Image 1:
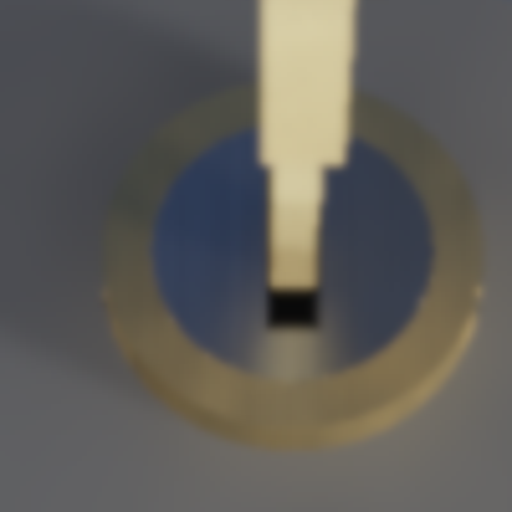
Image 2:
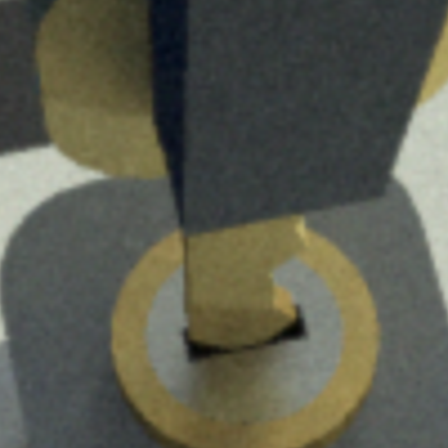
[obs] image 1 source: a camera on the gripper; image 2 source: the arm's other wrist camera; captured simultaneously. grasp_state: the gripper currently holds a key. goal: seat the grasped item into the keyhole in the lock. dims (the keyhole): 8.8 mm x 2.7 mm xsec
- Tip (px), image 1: (293, 247)
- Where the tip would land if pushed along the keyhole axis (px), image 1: (293, 249)
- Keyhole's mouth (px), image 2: (244, 333)
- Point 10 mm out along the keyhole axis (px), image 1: (295, 162)
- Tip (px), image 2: (244, 332)
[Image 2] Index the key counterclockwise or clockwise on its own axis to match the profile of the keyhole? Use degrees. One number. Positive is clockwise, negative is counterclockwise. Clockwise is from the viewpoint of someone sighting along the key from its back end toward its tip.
0.0
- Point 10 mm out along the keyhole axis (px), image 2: (246, 271)
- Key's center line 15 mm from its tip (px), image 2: (247, 236)
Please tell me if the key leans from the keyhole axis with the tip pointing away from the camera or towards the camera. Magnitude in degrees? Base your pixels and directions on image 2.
0.0°
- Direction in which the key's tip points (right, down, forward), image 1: [0.02, 0.35, 0.94]
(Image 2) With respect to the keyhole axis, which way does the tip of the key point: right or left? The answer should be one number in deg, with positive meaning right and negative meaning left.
0.0
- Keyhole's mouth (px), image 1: (292, 249)
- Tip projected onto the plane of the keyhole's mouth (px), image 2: (244, 333)
